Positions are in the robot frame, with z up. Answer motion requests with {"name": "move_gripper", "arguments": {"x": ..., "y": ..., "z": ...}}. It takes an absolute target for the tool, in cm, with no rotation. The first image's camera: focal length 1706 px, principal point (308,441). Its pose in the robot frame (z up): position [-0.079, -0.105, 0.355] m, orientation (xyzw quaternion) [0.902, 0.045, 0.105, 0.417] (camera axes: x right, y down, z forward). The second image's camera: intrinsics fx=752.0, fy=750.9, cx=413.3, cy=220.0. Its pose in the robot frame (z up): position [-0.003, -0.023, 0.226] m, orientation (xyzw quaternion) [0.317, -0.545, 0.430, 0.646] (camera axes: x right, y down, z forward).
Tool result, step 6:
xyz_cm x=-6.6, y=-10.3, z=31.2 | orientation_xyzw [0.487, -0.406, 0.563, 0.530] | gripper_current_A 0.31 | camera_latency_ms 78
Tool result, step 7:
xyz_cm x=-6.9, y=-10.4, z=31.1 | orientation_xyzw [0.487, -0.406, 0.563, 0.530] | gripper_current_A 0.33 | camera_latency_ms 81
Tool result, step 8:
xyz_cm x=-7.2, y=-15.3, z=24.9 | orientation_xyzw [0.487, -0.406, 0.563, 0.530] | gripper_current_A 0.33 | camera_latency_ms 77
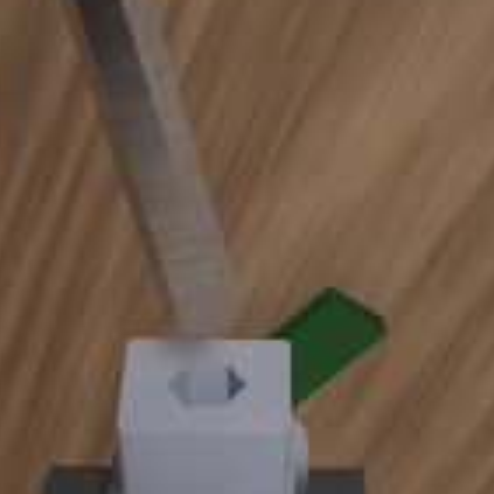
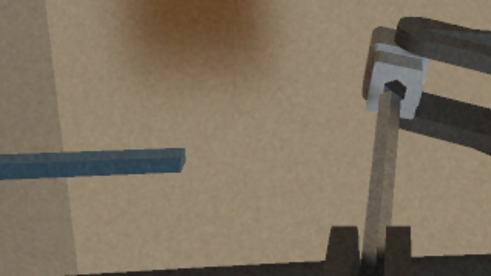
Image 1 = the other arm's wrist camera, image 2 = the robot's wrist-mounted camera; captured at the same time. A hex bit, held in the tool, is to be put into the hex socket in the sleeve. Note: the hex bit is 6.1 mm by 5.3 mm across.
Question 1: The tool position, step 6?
x=-6.6, y=-10.3, z=31.2
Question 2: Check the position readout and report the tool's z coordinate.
24.9 cm
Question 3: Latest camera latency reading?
77 ms
